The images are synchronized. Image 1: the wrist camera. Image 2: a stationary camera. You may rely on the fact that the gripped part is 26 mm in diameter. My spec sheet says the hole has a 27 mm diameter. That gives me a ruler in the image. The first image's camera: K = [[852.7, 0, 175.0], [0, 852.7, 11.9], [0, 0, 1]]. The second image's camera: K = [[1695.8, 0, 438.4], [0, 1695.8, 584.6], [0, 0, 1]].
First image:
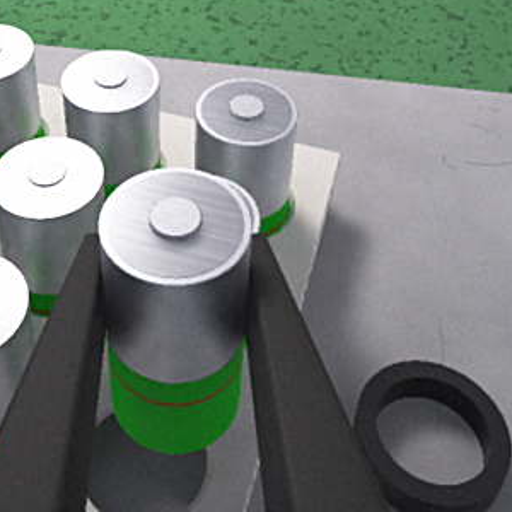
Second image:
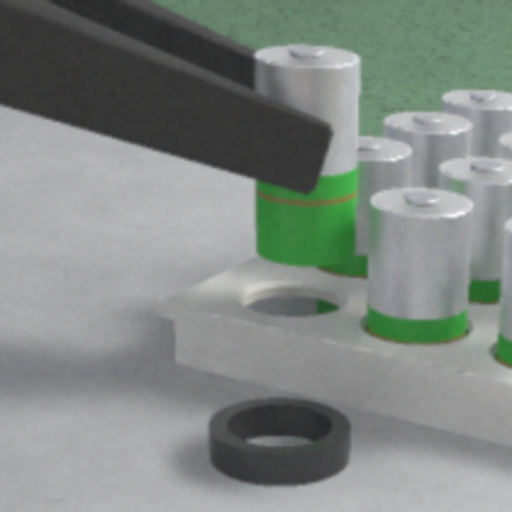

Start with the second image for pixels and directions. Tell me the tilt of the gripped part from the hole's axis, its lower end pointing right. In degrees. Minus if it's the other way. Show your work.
Lower end at (305, 252)
50 mm back along its center line: (307, 55)
If it were straight, that would be at (307, 55)
The difference has a component of 0.0 px right
At about 4.07 px/mm, that's 0.0 / 4.07 = 0.0 mm
Its back end leans asin(0.0 / 50) = 0° that way
=> 0
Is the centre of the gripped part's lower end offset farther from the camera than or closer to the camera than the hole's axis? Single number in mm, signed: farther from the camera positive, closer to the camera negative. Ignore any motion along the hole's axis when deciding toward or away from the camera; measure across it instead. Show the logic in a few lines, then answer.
The second image: lower end at (305, 252), hole at (293, 297)
The first image: lower end at (175, 391), hole at (142, 454)
Let g be the gap along the axis, d the offset away from the second image's camera, and s the offset to the right in the second image
s ≈ 3.2 mm
In the second image it looks 11.8 mm out along the axis: 0.94 g + 0.33 d = 11.8
In the first image it looks 7.1 mm across the axis (right is positive): -0.99 d - 0.14 s = 7.1
Solving: g = 15.2 mm, d = -7.6 mm
=> -7.6
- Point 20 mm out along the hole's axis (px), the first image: (140, 399)
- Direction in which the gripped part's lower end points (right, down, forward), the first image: [0.00, 0.83, 0.56]
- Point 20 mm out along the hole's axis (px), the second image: (293, 224)
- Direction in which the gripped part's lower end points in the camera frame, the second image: [-0.04, 0.88, 0.48]
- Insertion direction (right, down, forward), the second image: [-0.04, 0.88, 0.48]
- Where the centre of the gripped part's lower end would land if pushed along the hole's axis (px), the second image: (305, 307)
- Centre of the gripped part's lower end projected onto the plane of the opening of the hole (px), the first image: (175, 432)
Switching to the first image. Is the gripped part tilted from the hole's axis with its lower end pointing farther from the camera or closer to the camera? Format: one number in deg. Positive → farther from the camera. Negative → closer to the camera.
0
